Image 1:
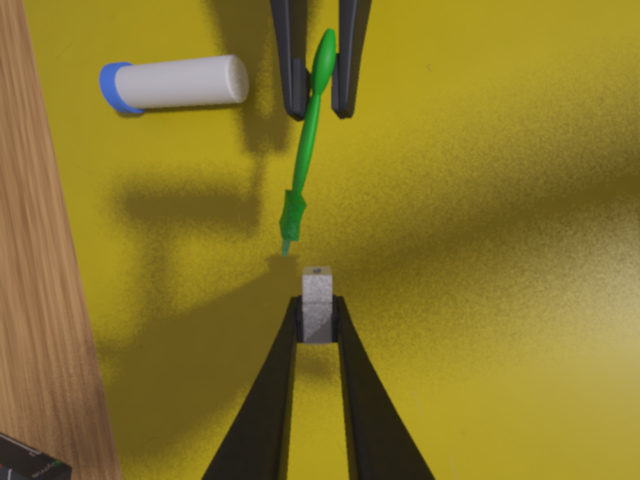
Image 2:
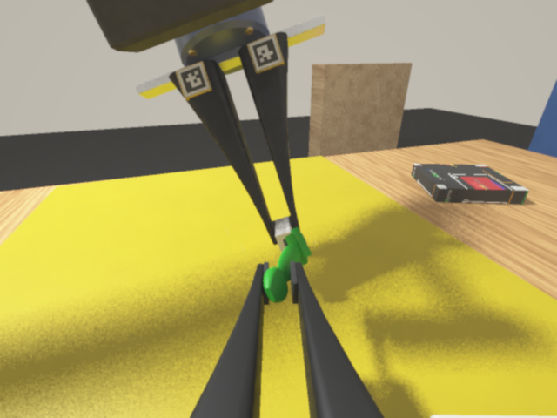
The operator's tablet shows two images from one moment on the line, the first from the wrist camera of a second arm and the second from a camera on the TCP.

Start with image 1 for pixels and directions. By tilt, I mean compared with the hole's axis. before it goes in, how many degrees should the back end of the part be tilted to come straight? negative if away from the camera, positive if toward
-15°
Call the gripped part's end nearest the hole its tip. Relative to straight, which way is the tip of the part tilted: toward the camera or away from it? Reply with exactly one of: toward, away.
away
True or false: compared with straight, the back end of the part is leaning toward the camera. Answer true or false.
true
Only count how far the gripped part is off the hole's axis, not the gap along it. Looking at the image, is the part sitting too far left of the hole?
Yes
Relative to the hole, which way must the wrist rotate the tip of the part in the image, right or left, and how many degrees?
Right, 12 degrees
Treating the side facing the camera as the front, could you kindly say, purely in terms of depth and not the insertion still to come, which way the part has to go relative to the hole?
Toward the back
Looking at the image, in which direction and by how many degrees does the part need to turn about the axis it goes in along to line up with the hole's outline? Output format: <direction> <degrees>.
clockwise 11
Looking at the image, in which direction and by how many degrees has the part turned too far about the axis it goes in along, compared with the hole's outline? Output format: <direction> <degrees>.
counterclockwise 11
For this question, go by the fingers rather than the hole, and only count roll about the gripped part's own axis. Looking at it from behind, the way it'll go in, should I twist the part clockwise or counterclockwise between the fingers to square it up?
clockwise
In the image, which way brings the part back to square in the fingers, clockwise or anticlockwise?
clockwise
